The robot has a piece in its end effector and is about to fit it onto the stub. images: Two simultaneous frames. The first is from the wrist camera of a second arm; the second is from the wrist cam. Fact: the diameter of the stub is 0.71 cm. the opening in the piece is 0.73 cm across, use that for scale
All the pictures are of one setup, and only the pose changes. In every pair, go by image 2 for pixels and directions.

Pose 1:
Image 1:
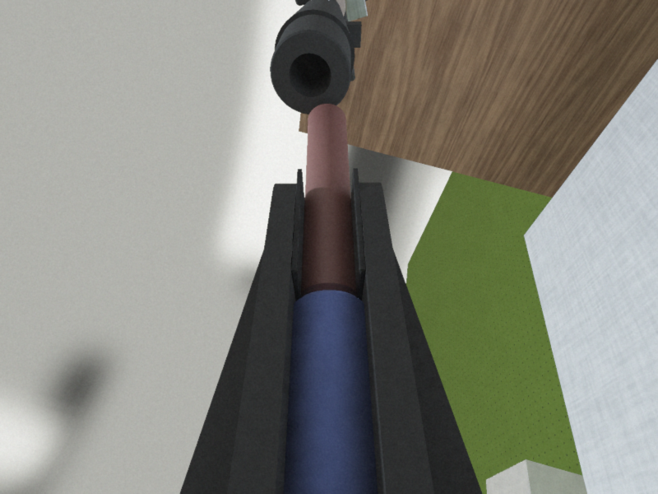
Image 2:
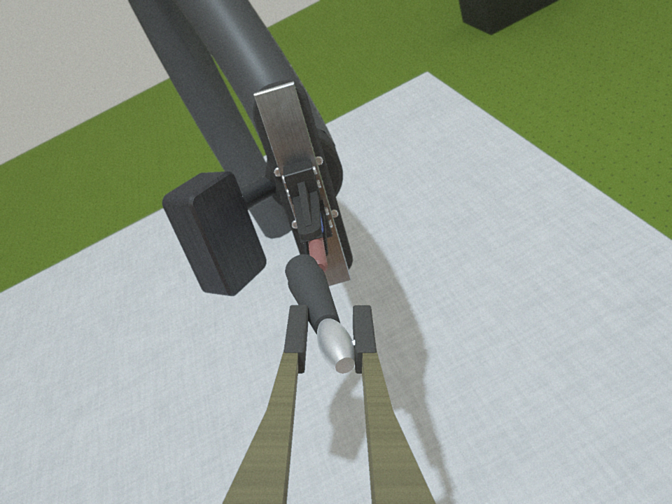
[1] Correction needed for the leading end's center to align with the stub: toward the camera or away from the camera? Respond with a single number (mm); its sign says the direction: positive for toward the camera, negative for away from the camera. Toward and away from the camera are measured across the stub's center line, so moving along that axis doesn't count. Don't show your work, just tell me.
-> -1

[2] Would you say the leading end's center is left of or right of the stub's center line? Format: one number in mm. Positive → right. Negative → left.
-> -8

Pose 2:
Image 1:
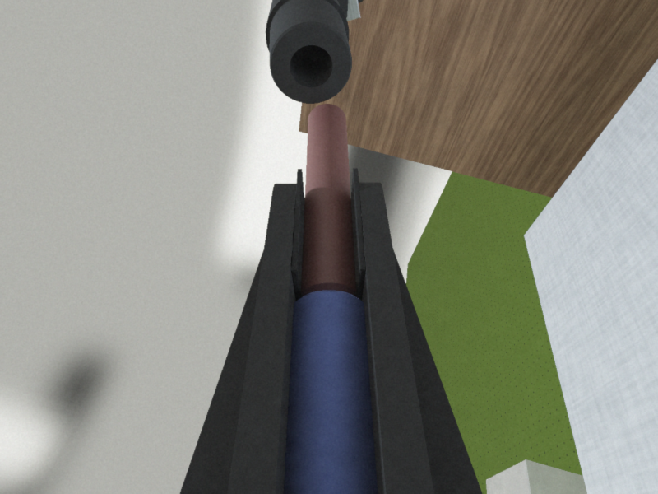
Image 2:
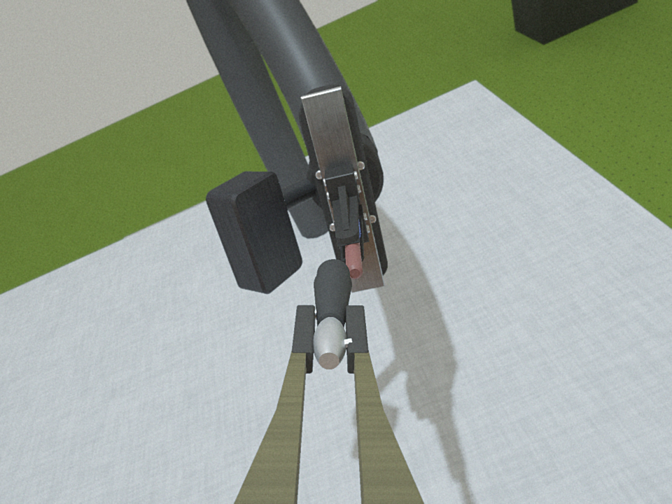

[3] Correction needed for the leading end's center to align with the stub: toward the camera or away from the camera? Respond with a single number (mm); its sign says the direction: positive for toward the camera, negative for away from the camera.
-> -1

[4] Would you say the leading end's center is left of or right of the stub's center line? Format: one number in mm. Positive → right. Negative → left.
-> -9

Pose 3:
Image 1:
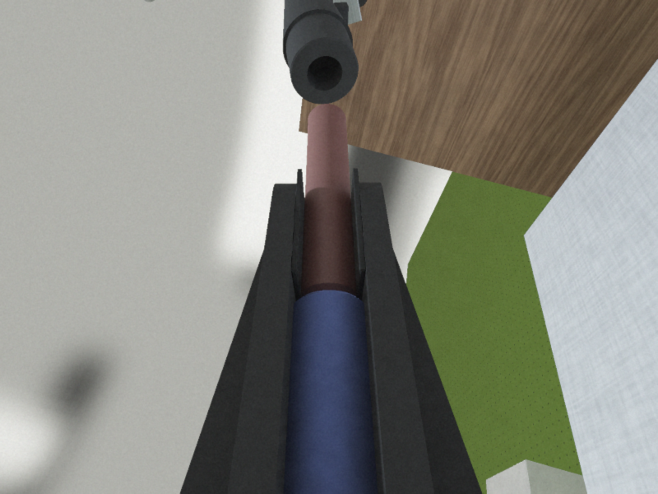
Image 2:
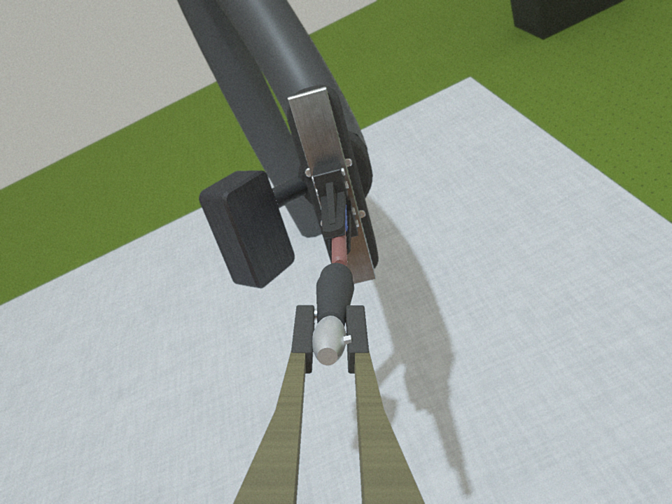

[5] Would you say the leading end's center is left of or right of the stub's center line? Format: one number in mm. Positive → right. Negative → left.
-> -2
